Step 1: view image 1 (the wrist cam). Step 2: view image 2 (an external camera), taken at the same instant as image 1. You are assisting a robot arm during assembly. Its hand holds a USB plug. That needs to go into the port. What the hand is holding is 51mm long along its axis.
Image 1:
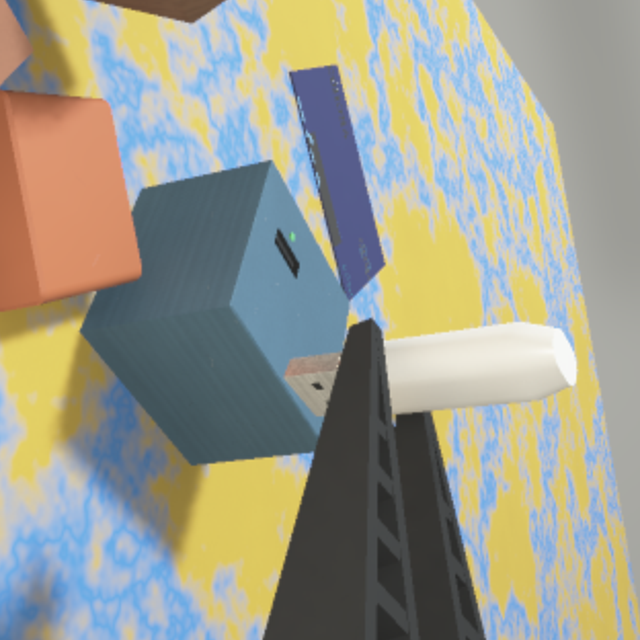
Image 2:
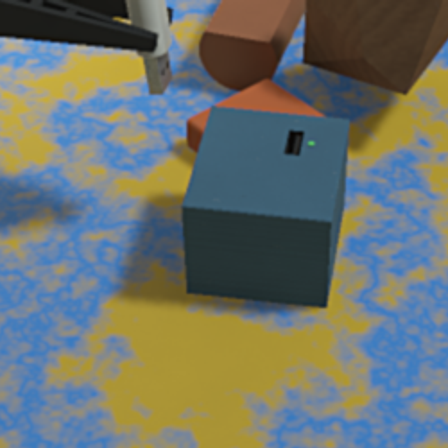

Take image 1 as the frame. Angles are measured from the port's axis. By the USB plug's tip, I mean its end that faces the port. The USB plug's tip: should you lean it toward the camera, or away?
toward

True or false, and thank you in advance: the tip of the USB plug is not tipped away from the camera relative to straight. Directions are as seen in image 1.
False

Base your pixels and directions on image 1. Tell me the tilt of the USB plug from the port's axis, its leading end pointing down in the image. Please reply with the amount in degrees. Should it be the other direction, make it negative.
0

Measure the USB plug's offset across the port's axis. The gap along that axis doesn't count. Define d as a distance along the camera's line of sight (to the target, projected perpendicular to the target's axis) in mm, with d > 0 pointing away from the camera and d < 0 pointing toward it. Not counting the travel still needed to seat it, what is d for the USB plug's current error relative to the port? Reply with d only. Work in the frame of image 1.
-32

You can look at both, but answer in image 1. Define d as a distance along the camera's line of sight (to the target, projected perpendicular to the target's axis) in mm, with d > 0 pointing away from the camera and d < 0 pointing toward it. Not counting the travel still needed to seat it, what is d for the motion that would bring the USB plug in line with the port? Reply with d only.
32

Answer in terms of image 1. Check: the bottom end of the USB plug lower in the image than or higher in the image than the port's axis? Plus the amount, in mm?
Lower, 27 mm

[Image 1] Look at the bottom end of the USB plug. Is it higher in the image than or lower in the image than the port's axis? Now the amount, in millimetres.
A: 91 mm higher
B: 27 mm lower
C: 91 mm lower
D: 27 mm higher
B
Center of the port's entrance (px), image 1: (287, 253)
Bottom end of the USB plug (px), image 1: (302, 387)
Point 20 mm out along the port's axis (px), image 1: (370, 238)
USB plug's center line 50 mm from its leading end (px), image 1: (560, 357)
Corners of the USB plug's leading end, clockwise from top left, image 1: (289, 358), (322, 397), (315, 417), (282, 377)
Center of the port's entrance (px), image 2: (294, 142)
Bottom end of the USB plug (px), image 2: (161, 86)
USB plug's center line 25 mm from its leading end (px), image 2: (147, 6)
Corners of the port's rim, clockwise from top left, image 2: (289, 129), (304, 131), (299, 155), (283, 154)
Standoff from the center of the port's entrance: 13 mm
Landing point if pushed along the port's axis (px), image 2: (163, 121)
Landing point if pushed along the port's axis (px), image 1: (240, 396)
